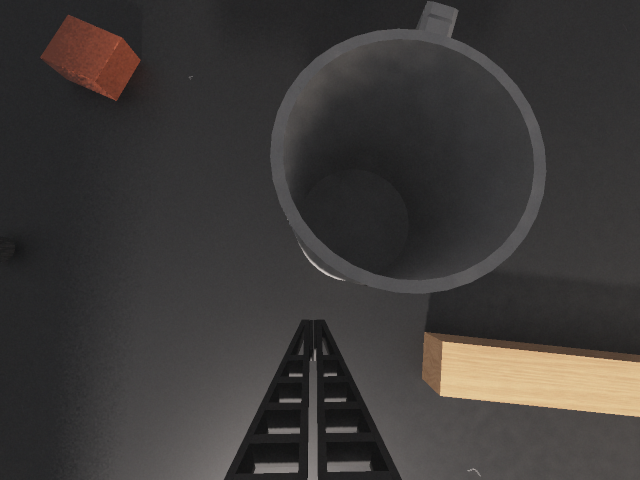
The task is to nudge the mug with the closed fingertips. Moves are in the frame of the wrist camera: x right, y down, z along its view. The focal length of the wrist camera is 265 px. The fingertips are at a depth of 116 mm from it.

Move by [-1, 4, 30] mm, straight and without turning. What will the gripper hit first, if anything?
Nothing

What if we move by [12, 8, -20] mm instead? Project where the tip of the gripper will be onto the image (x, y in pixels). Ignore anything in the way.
[344, 366]
